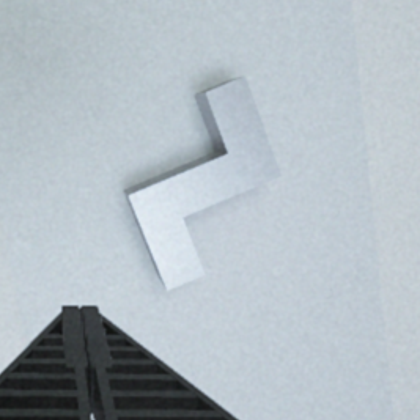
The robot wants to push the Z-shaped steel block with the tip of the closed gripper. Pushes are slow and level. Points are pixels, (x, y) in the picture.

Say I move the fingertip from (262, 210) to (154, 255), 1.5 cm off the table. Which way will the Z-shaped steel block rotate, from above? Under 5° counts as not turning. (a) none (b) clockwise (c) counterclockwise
b
